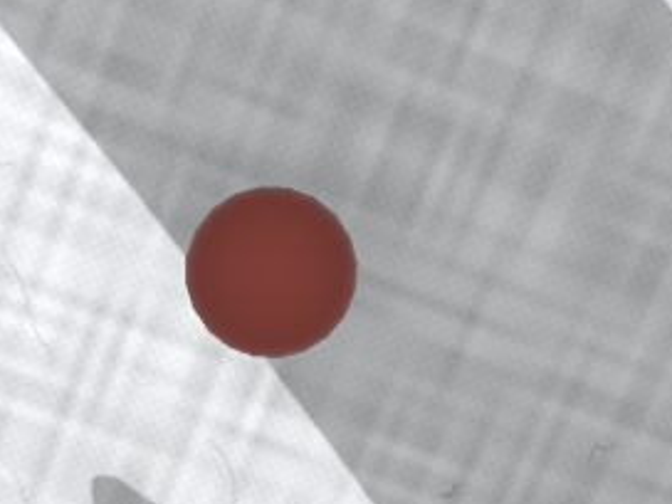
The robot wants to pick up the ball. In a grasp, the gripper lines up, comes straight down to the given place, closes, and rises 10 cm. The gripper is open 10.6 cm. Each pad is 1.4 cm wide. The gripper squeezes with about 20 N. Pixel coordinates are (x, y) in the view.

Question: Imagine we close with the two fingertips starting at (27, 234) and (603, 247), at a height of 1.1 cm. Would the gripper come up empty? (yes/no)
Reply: no
